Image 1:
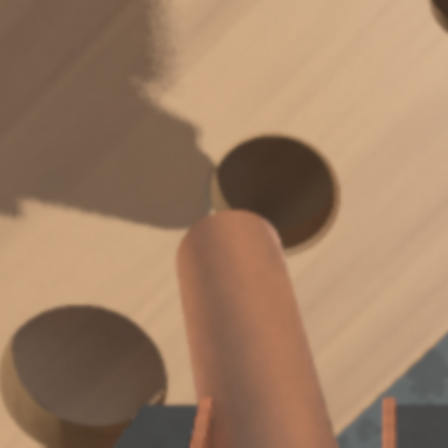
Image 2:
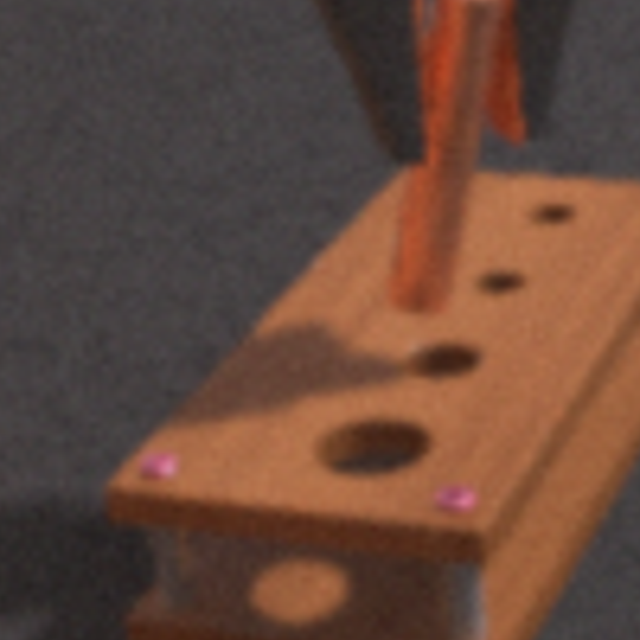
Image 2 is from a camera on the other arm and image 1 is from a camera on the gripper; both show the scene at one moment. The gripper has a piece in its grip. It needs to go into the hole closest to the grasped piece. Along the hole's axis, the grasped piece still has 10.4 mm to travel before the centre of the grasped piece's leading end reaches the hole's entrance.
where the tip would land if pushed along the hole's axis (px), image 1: (239, 205)
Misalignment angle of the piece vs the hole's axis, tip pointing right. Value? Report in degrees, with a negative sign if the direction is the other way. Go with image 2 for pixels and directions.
-13
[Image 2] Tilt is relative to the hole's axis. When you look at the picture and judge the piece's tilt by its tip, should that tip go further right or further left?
The tip should go further right.
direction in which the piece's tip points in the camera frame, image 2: [-0.17, 0.88, 0.45]
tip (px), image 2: (417, 300)
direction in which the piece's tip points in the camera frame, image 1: [-0.21, -0.31, 0.93]
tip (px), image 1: (228, 257)
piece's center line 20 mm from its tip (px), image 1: (261, 405)
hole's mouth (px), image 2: (440, 359)
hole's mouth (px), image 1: (272, 195)
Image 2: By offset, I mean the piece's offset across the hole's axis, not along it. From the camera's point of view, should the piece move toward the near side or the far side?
Toward the far side.
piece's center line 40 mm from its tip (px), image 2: (463, 30)
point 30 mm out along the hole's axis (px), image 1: (244, 371)
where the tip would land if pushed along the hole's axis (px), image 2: (423, 366)
